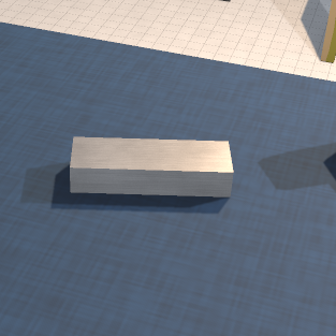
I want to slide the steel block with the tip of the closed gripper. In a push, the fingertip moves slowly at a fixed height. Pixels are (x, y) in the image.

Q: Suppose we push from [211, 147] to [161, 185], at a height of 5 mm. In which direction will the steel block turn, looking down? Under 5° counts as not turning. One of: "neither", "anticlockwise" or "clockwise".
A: clockwise
